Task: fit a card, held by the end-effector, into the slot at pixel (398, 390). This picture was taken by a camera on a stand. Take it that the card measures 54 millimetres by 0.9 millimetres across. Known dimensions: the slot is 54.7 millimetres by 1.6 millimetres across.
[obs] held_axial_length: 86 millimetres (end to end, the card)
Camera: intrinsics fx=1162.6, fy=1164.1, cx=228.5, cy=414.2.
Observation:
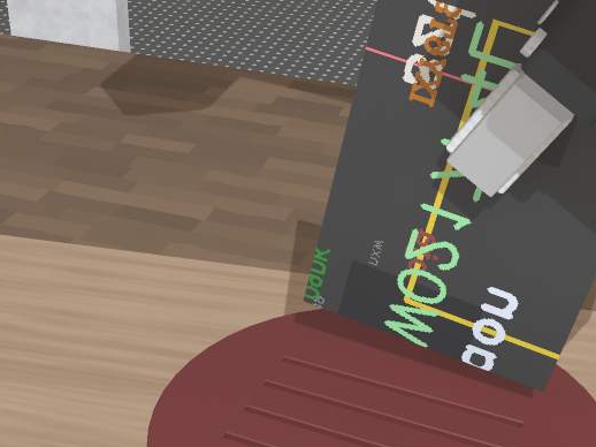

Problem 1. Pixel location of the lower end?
(421, 344)

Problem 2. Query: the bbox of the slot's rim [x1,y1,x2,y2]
[284, 357, 519, 425]

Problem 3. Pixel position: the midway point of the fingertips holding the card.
(479, 160)

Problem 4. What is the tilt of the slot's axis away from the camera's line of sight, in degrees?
53°

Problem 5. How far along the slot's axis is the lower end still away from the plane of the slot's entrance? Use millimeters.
11 mm

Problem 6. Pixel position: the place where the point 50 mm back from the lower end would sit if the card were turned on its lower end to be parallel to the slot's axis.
(446, 123)

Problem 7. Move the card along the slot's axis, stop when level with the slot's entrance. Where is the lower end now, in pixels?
(416, 385)

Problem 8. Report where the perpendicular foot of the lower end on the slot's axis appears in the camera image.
(402, 349)

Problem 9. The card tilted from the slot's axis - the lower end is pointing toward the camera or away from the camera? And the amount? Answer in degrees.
Away, 3°

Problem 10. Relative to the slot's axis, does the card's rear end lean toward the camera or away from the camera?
Toward

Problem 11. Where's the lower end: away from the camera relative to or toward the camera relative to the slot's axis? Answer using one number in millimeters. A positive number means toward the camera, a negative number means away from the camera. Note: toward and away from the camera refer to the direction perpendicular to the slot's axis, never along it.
-2

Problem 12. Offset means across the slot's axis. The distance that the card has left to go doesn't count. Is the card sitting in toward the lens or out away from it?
out

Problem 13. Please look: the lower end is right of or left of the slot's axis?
Right

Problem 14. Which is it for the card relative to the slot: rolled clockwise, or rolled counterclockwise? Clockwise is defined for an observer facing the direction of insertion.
Counterclockwise
